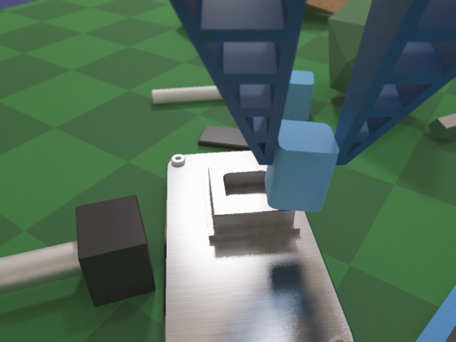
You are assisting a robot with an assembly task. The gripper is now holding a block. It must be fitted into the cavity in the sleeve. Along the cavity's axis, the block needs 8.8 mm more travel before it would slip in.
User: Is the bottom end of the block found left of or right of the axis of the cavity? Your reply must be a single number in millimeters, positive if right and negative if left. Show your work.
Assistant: Lower end at [292, 193], cavity at [248, 186]
Gap along the axis ≈ 8.8 mm
Pushed straight in, it lands at [289, 213]
Its miss has a component of 42.7 px right
Scale that way ≈ 2.9 px/mm
Offset = 42.7 / 2.9 = 14.7 mm
Final answer: 14.7

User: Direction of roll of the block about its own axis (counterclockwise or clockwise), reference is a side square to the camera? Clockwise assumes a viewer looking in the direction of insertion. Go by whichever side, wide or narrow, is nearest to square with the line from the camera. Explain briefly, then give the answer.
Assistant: Across its lower end, its midline runs from [265, 191] to [318, 194]
Square to the camera, that would run from [266, 186] to [318, 199]
So it's rolled about 16° counterclockwise
Final answer: Counterclockwise

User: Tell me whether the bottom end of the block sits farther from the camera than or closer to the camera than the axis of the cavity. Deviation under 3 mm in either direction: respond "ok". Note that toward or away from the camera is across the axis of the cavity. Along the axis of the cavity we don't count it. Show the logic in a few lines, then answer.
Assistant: Lower end at [292, 193], cavity at [248, 186]
Gap along the axis ≈ 8.8 mm
Pushed straight in, it lands at [289, 213]
Its miss has a component of 23.0 px closer to the camera
Scale that way ≈ 1.9 px/mm
Offset = 23.0 / 1.9 = 12.1 mm
Final answer: Closer

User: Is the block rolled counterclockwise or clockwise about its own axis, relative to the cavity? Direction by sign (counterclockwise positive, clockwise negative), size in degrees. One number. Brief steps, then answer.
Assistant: Across its lower end, its midline runs from [265, 191] to [318, 194]
Matched to the cavity, that would run from [266, 193] to [317, 192]
So it's rolled about 6° clockwise
Final answer: -6
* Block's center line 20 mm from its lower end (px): [305, 140]
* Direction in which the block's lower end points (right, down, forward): [-0.09, 0.80, 0.59]
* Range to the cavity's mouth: 14.5 cm
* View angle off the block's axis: 52°
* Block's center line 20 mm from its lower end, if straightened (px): [299, 140]
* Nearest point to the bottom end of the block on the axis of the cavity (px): [249, 166]
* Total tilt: 5°
